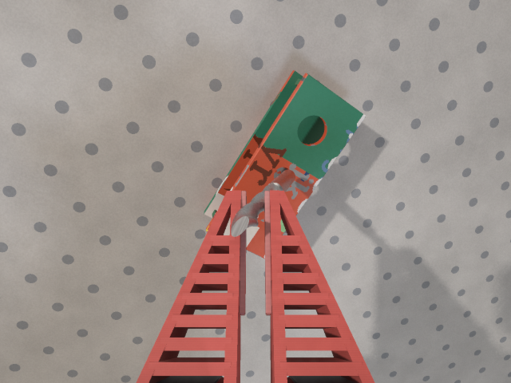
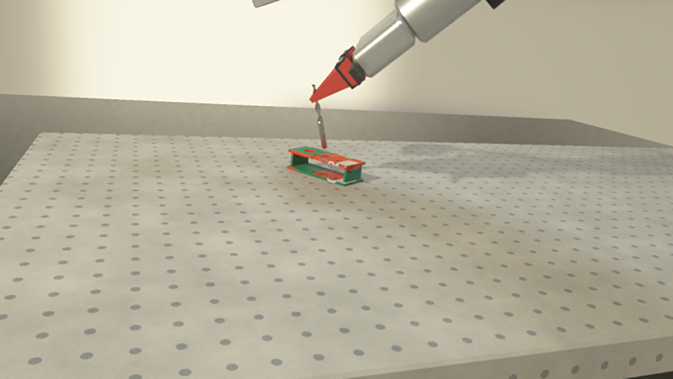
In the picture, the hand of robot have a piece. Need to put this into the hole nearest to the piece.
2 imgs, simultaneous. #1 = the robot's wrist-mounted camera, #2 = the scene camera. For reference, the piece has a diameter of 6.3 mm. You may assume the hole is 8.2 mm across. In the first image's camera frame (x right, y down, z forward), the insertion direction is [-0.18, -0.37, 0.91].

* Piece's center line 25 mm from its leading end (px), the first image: (278, 186)
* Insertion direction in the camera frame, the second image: [-0.09, 0.96, 0.28]
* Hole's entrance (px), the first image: (282, 175)
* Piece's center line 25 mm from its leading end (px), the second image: (321, 128)
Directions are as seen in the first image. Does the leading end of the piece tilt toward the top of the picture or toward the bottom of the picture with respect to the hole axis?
Down
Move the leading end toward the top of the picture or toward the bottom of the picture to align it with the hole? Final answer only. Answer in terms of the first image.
Down
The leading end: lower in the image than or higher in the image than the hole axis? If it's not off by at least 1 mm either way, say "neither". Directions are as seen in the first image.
Higher
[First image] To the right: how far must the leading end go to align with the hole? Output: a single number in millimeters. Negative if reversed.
-0.6
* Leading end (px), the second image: (324, 147)
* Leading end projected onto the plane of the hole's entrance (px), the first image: (283, 170)
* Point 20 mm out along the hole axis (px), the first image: (294, 191)
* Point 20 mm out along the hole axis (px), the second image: (327, 137)
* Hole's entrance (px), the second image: (326, 155)
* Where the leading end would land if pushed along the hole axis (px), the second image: (324, 155)
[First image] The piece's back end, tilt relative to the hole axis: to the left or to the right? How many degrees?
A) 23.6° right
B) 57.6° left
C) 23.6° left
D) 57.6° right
C
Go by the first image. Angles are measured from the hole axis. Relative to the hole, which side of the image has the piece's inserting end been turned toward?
Right
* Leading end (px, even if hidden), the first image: (288, 176)
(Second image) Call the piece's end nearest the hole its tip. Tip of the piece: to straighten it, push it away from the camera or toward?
Toward
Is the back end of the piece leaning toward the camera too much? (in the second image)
Yes
